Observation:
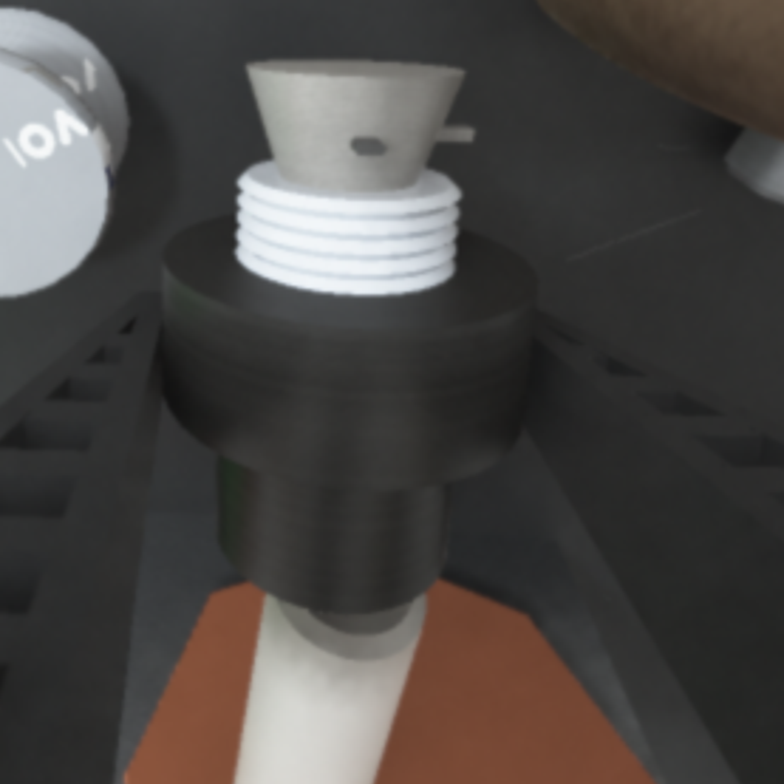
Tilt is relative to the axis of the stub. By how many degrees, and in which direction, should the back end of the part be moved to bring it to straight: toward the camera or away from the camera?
12°, toward the camera
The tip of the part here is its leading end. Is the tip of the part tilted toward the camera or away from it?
toward
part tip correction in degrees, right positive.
-8
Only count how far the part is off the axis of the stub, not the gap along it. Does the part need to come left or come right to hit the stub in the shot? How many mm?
Right, 4 mm
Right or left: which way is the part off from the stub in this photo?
It's off to the left.
